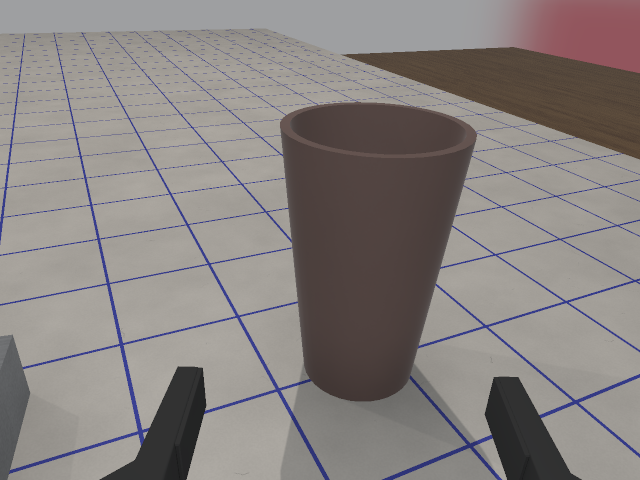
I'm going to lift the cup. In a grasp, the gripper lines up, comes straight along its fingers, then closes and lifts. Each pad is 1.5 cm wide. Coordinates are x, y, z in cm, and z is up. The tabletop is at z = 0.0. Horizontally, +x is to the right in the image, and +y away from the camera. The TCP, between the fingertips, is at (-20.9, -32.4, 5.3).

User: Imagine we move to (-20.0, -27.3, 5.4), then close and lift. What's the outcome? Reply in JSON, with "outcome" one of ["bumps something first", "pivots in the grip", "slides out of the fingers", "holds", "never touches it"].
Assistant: {"outcome": "slides out of the fingers"}
